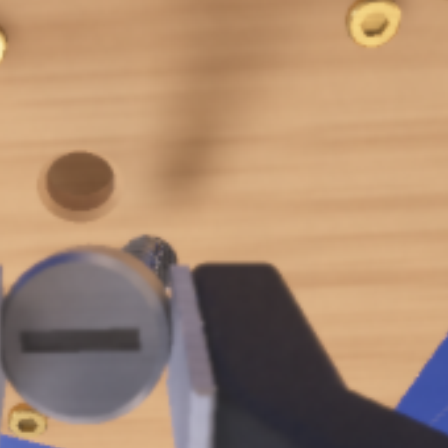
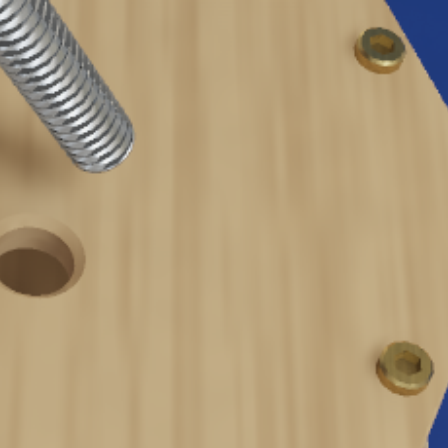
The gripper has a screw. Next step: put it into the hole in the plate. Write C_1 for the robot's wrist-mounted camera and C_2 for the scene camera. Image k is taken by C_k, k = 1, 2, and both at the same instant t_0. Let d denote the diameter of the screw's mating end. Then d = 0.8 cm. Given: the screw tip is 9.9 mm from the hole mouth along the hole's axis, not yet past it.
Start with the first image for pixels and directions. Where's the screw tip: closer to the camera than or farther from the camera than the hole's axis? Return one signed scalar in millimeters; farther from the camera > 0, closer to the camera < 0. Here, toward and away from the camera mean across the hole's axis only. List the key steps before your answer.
The first image: tip at [149, 264], hole at [80, 186]
The second image: tip at [103, 143], hole at [33, 255]
Let g be the gap along the axis, d the offset away from the first image's camera, and s the offset to the right in the first image
s ≈ 8.8 mm
In the first image it looks 10.1 mm out along the axis: 0.53 g + 0.85 d - 0.04 s = 10.1
In the second image it looks 5.3 mm across the axis (right is positive): 1.0 d - 0.09 s = 5.3
Solving: g = 10.0 mm, d = 6.1 mm
Answer: +6.1
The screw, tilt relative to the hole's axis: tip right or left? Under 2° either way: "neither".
right
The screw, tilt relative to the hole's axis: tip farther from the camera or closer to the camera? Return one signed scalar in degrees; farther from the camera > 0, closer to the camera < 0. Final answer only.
+29
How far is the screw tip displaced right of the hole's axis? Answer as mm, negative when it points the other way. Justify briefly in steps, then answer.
Tip at [149, 264], hole at [80, 186]
Gap along the axis ≈ 9.9 mm
Pushed straight in, it lands at [146, 222]
Its miss has a component of 65.1 px right
Scale that way ≈ 7.35 px/mm
Offset = 65.1 / 7.35 = 8.9 mm
Answer: +8.9
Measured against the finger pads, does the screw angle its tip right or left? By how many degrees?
9° right
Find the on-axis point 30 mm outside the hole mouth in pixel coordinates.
[79, 326]
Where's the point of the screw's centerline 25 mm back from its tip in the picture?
[125, 290]
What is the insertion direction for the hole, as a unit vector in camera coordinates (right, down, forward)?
[0.02, -0.64, 0.77]
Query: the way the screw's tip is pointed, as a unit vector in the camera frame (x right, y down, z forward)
[0.19, -0.18, 0.97]
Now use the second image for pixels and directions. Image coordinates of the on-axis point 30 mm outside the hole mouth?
[66, 74]
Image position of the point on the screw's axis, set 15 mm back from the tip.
[50, 69]
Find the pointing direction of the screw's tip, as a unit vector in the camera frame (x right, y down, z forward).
[0.31, 0.35, 0.88]
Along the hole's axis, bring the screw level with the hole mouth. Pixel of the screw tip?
[91, 199]
